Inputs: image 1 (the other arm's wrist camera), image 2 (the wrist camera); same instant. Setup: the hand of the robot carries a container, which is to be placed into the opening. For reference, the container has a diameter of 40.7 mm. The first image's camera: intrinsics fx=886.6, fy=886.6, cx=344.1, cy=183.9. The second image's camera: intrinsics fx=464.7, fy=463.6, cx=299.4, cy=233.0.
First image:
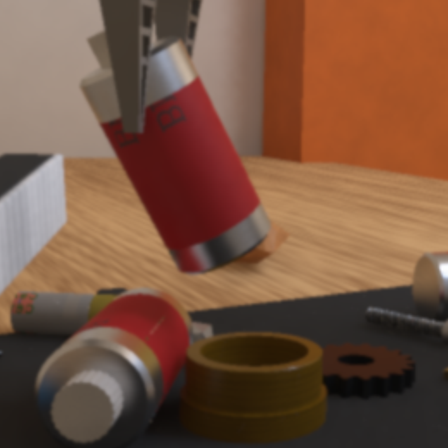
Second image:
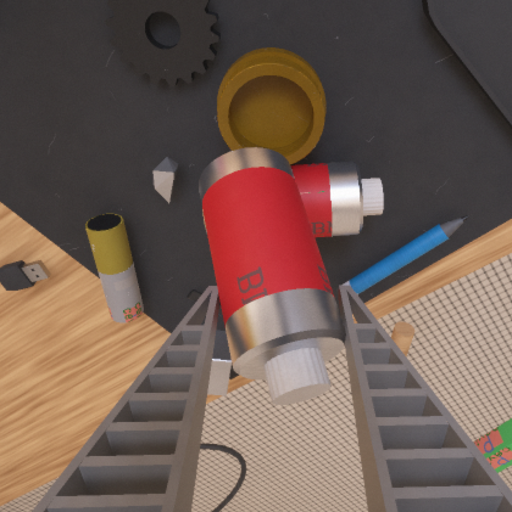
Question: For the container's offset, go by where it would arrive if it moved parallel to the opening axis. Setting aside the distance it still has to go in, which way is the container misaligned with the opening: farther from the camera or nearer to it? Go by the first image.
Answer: Farther

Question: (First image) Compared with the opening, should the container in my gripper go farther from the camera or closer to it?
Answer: It should go closer to the camera.

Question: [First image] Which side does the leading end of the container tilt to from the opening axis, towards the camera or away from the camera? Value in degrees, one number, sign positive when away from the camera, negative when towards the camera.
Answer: 10

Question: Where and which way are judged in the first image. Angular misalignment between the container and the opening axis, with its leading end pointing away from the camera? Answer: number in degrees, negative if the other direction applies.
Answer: 10

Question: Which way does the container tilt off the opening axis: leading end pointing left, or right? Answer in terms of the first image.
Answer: right

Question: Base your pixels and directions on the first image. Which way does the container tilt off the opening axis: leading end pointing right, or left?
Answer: right
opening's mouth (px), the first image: (254, 350)
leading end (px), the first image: (226, 249)
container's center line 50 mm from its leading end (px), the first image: (168, 136)
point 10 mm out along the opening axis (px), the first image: (255, 324)
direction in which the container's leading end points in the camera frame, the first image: [0.40, 0.87, 0.29]
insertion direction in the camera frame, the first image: [-0.03, 0.99, 0.10]
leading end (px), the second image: (245, 177)
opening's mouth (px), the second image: (271, 119)
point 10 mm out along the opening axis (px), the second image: (271, 126)
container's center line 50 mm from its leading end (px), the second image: (271, 276)
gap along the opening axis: 37 mm
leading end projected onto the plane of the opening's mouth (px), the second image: (249, 145)
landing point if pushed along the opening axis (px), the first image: (225, 340)
